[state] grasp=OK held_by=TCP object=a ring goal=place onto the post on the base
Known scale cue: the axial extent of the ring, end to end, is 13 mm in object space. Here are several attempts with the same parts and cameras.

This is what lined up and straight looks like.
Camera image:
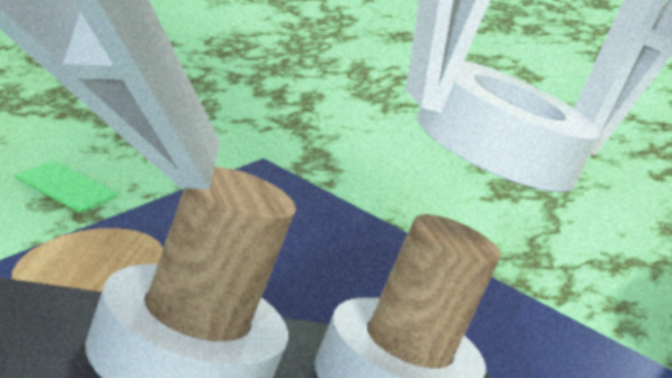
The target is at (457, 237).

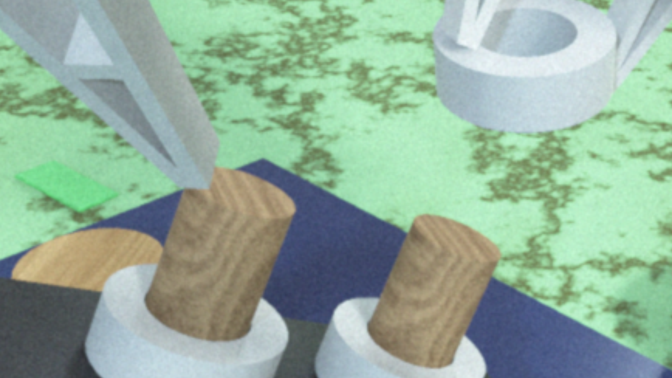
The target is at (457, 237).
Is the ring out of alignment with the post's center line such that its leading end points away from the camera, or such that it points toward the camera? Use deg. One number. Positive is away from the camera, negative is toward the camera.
22
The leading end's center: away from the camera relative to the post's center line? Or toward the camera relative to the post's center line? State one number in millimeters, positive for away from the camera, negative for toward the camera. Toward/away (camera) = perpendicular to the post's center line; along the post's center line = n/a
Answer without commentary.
0
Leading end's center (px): (524, 86)
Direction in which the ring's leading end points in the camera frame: [-0.01, 0.78, 0.62]

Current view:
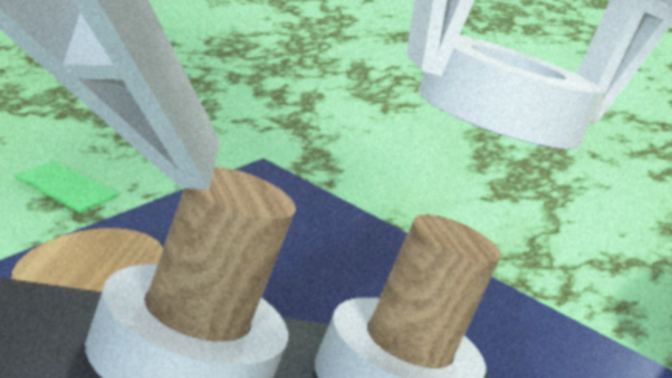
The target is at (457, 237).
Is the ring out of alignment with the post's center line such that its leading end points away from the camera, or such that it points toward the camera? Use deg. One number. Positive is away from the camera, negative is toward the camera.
-3
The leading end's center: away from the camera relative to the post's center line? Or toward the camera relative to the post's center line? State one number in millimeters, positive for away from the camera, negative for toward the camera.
3
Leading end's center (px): (500, 118)
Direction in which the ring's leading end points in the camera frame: [-0.32, 0.91, 0.27]

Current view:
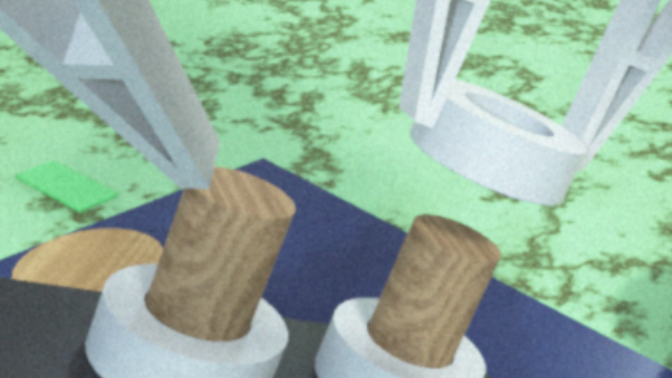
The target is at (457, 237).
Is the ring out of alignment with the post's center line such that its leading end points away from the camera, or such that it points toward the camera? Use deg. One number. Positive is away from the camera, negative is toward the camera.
-2
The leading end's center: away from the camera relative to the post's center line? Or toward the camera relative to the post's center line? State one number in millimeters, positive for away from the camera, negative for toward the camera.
6
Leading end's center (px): (486, 165)
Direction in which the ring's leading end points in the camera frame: [-0.42, 0.87, 0.27]

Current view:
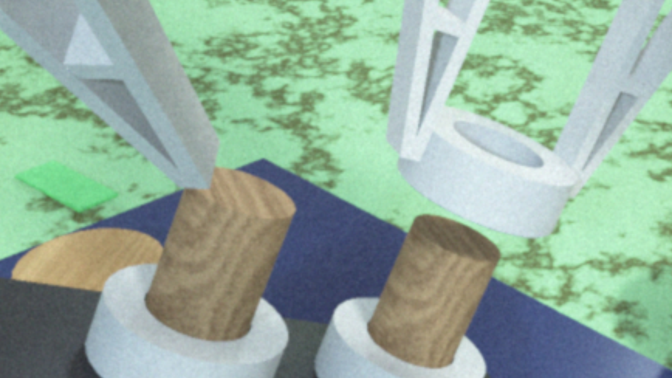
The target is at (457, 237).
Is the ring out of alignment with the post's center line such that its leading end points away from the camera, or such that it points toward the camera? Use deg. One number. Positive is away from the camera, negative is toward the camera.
0
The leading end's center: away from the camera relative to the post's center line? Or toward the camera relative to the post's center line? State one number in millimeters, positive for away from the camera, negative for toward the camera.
0
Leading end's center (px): (475, 195)
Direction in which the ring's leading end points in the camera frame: [-0.41, 0.86, 0.31]

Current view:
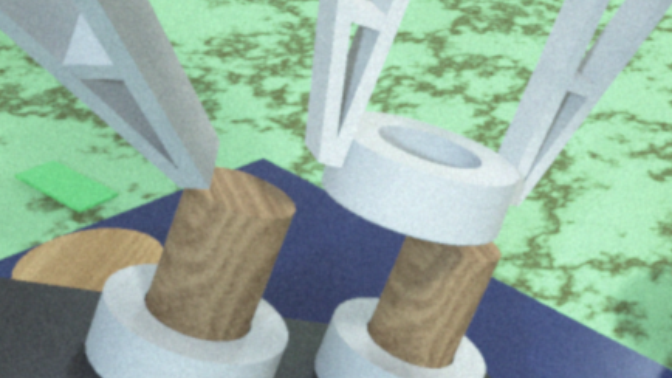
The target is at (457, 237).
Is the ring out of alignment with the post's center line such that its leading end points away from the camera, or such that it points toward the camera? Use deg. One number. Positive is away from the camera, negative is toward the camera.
-1
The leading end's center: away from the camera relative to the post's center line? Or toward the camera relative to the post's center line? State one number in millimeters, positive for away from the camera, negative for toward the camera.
-19
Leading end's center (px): (411, 205)
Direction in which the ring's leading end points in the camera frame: [-0.33, 0.89, 0.30]

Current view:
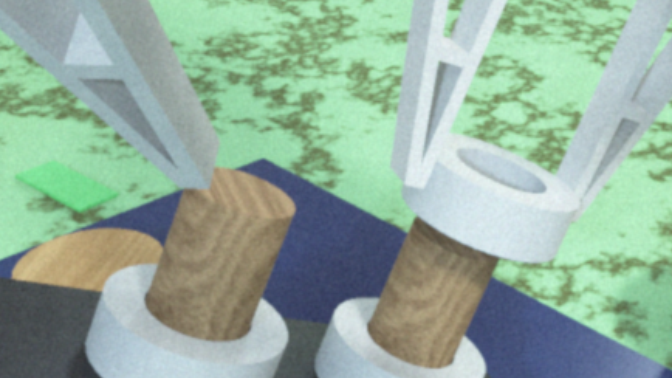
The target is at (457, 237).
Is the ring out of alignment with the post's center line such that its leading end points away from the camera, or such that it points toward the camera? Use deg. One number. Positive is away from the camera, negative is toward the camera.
0
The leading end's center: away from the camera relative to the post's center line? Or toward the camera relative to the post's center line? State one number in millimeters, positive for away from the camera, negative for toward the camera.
1
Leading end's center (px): (479, 221)
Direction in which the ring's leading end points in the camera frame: [-0.40, 0.87, 0.30]

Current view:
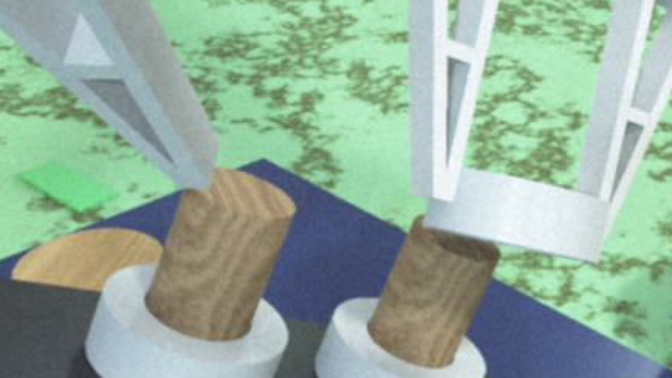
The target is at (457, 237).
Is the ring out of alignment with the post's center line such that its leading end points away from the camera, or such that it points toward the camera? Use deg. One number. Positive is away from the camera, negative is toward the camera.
-20
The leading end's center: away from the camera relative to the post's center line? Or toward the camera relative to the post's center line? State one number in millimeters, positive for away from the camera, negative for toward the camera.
-14
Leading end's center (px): (510, 245)
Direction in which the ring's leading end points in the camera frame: [-0.21, 0.98, -0.02]
